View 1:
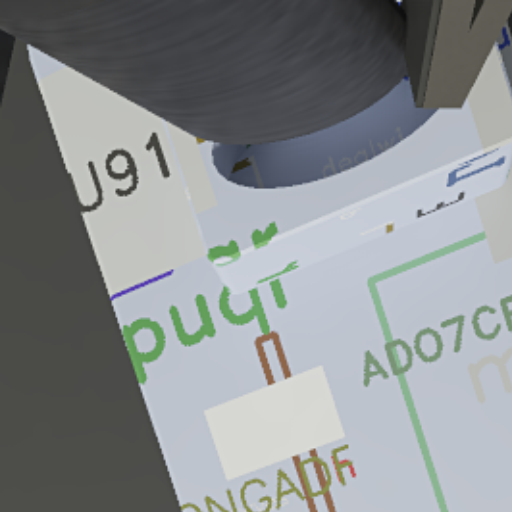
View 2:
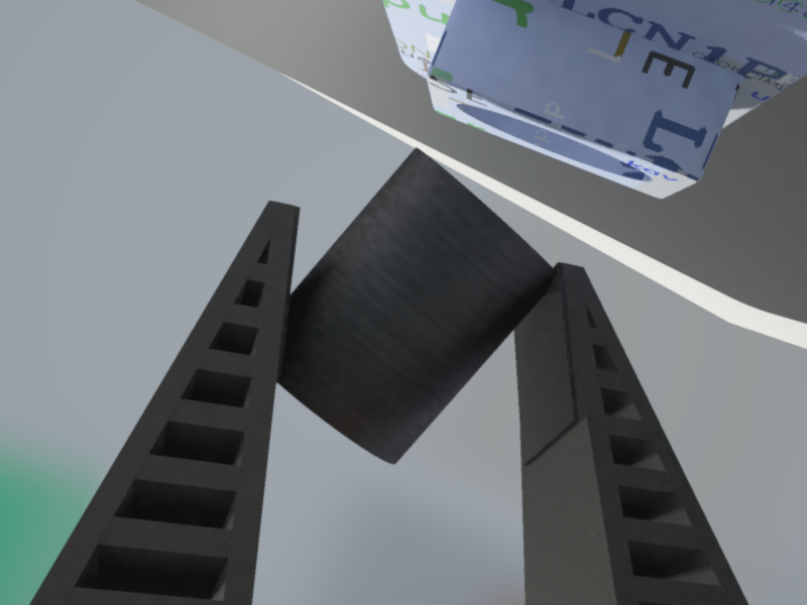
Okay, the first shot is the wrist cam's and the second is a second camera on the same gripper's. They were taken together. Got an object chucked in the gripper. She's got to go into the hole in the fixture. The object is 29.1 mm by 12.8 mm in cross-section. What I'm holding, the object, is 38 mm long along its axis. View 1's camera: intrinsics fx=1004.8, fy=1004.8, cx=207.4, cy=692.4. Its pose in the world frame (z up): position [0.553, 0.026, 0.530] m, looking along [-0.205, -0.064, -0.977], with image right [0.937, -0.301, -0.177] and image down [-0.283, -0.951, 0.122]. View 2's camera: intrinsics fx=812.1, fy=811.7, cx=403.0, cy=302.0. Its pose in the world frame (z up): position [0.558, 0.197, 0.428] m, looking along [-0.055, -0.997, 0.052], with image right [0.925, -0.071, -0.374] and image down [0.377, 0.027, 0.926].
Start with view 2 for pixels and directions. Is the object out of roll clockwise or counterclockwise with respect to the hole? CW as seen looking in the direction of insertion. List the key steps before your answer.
Across its leading end, its midline runs from [417, 148] to [557, 274]
Matched to the hole, that would run from [416, 150] to [564, 277]
So it's rolled about 19° clockwise
=> Clockwise
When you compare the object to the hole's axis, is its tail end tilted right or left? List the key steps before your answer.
Leading end at [489, 213]
30 mm back along its center line: [355, 368]
If it were straight, that would be at [412, 403]
The difference has a component of 65.6 px left
At about 6.78 px/mm, that's 65.6 / 6.78 = 9.7 mm
Its tail end leans asin(9.7 / 30) = 19° that way, so its leading end points right
=> Left
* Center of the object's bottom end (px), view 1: [284, 73]
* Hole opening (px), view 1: [333, 110]
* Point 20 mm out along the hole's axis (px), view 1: [322, 19]
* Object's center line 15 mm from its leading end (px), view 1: [219, 21]
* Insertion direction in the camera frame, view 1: [0.18, -0.12, 0.98]
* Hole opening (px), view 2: [553, 142]
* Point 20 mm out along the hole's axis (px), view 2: [500, 271]
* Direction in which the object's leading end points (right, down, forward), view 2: [0.65, -0.75, -0.07]
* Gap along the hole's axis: 12.8 mm
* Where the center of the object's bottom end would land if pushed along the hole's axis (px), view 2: [523, 131]
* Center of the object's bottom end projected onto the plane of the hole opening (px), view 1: [295, 125]
